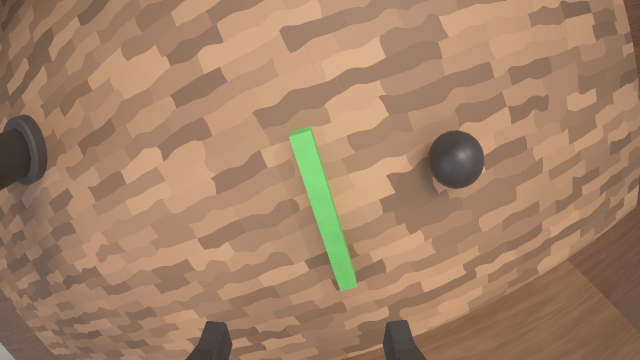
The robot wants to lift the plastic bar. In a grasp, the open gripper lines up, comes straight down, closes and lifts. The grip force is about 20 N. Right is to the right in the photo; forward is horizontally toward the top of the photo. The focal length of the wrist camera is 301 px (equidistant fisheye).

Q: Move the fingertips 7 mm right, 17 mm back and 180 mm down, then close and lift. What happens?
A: It's held firmly, and lifts cleanly.

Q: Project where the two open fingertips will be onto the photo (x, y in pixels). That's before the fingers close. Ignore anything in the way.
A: (288, 191) and (351, 190)

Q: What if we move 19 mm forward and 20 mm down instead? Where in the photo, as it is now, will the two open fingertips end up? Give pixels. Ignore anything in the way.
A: (233, 263) and (380, 261)

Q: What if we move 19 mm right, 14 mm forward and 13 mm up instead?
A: (274, 339) and (454, 326)
